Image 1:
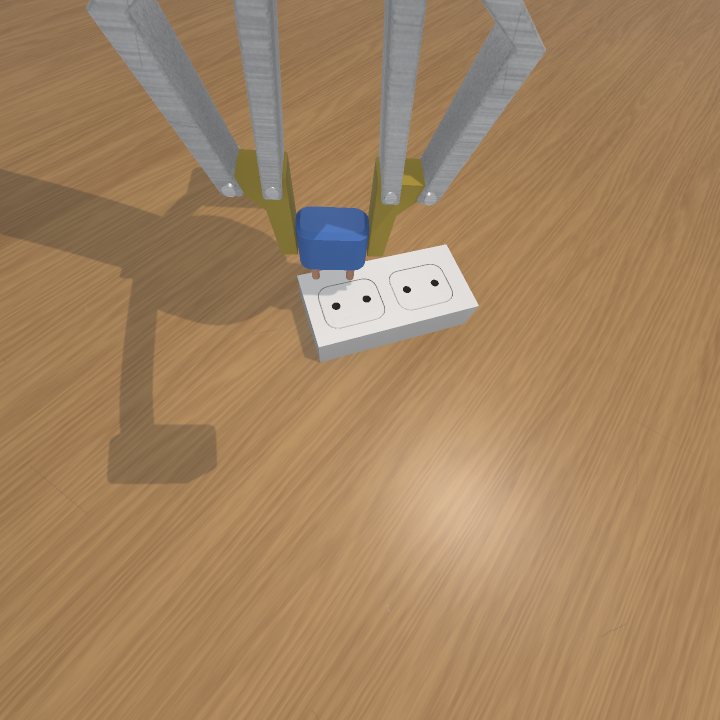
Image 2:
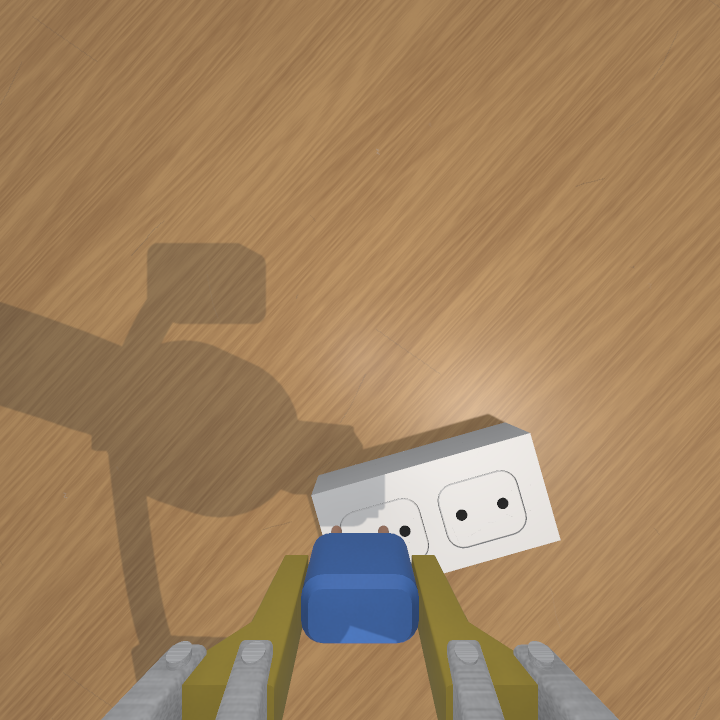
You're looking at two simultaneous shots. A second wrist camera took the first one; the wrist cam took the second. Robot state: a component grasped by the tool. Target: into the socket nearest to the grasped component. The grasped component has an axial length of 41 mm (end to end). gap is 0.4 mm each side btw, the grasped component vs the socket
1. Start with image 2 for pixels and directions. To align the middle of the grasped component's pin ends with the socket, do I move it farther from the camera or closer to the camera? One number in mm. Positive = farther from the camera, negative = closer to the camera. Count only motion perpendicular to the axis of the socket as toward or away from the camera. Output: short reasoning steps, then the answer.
Image 2: tip at x=360, y=530, socket at x=384, y=537
Image 1: tip at x=333, y=277, socket at x=351, y=302
Let g be the gap along the axis, d the offset away from image 2's camera, and s the offset to the right in image 2
s ≈ -10.1 mm
In image 2 it looks -3.5 mm out along the axis: 0.51 g + 0.86 d + 0.05 s = -3.5
In image 1 it looks 12.8 mm out along the axis: 0.54 g - 0.83 d + 0.15 s = 12.8
Solving: g = 11.1 mm, d = -10.0 mm
Final answer: 10.0
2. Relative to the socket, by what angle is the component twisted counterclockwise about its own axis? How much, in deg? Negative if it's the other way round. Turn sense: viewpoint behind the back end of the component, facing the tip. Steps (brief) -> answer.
Across its tip, its midline runs from x=331, y=530 to x=388, y=530
Matched to the socket, that would run from x=332, y=537 to x=387, y=522
So it's rolled about 16° clockwise
Final answer: -16
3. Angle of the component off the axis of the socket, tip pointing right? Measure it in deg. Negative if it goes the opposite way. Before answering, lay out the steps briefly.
Tip at x=360, y=530
30 mm back along its center line: x=360, y=586
If it were straight, that would be at x=360, y=586
The difference has a component of 0.0 px left
At about 3.26 px/mm, that's 0.0 / 3.26 = 0.0 mm
Its back end leans asin(0.0 / 30) = 0° that way
Final answer: 0
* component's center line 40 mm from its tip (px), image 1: x=332, y=220
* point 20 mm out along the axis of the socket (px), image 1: x=353, y=281
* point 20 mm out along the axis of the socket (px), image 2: x=388, y=568
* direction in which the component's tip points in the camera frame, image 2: [0.00, 0.00, 1.00]
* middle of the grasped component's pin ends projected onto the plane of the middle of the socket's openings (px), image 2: x=360, y=515
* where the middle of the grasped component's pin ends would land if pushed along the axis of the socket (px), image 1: x=333, y=288
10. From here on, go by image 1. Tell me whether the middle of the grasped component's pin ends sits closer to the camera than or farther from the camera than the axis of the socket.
farther
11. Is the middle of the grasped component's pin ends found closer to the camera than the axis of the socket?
no
